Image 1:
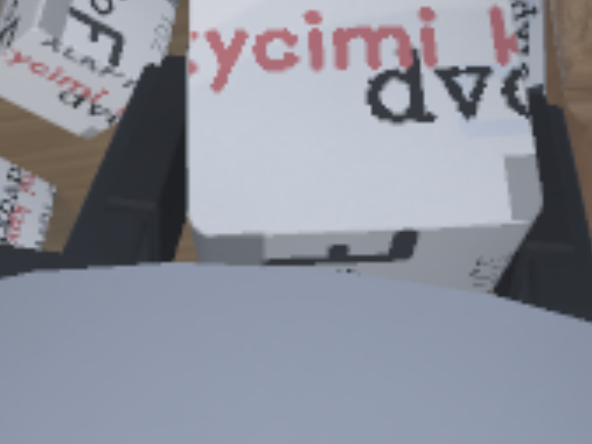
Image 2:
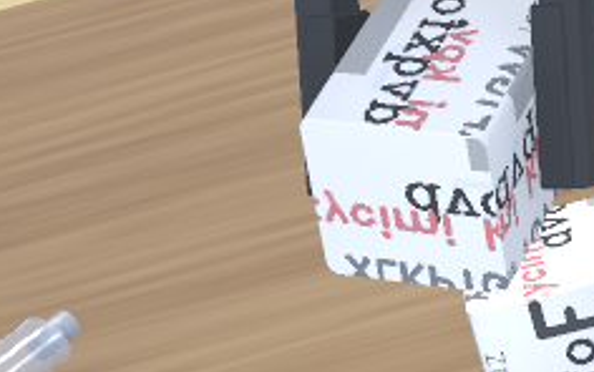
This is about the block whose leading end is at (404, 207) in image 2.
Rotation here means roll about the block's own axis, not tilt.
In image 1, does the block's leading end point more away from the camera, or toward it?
away

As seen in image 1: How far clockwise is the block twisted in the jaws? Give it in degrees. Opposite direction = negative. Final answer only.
-9.1

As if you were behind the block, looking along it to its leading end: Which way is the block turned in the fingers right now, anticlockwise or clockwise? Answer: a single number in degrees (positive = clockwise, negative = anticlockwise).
-9.1

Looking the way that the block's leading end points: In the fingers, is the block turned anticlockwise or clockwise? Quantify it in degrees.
anticlockwise, 9.1°
